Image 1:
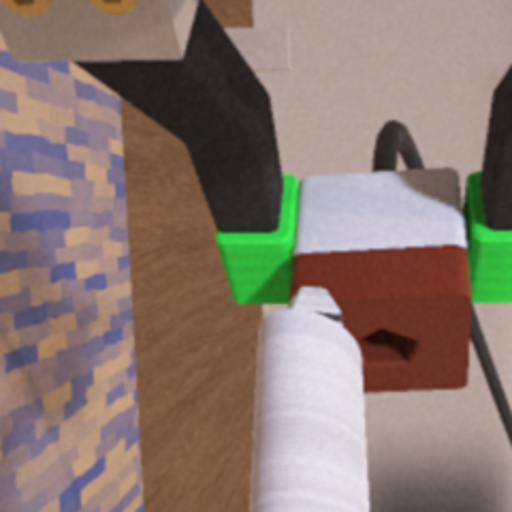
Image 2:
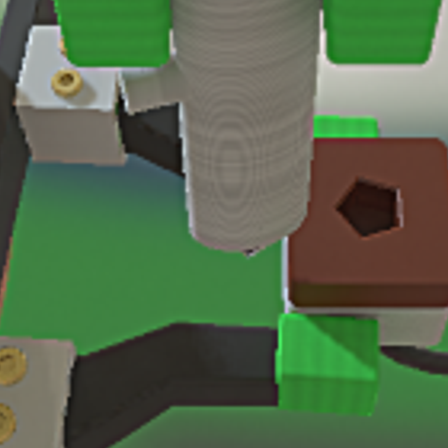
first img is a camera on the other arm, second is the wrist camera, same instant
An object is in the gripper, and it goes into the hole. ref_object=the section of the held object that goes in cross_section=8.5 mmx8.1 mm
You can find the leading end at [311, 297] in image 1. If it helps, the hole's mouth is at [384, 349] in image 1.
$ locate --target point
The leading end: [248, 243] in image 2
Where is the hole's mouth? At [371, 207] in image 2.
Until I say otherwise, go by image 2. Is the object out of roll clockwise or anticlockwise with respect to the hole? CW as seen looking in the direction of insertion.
anticlockwise
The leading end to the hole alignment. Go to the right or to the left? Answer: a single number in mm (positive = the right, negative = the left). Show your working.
Leading end at [248, 243], hole at [371, 207]
Gap along the axis ≈ 3.5 mm
Pushed straight in, it lands at [249, 254]
Its miss has a component of 117.1 px to the left
Scale that way ≈ 7.06 px/mm
Offset = 117.1 / 7.06 = 16.6 mm
Answer: 16.6
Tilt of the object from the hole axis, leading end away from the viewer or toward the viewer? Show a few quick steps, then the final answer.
If it were straight, the object would be seen about 27° from end-on
It's seen about 30° from end-on
Its back end leans 30 - 27 = 3° away from the viewer, so its leading end points toward the viewer
Answer: toward
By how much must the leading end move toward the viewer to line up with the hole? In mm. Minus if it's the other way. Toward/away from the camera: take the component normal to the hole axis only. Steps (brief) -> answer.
Image 2: leading end at [248, 243], hole at [371, 207]
Image 1: leading end at [311, 297], hole at [384, 349]
Let g be the gap along the axis, d the offset away from image 2's camera, and s the offset to the right in image 2
s ≈ -16.6 mm
In image 2 it looks -8.2 mm out along the axis: 0.49 g + 0.87 d + 0.09 s = -8.2
In image 1 it looks -6.3 mm out along the axis: 0.84 g + 0.03 d + 0.54 s = -6.3
Solving: g = 3.5 mm, d = -9.7 mm
Answer: -9.7
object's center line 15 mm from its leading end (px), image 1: [311, 410]
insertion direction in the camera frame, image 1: [0.01, -0.81, 0.58]
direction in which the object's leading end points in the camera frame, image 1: [-0.05, -0.81, 0.58]
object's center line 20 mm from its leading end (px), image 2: [248, 161]
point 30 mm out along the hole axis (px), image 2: [393, 87]
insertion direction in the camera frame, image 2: [0.02, 0.59, 0.80]
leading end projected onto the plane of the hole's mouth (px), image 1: [312, 274]
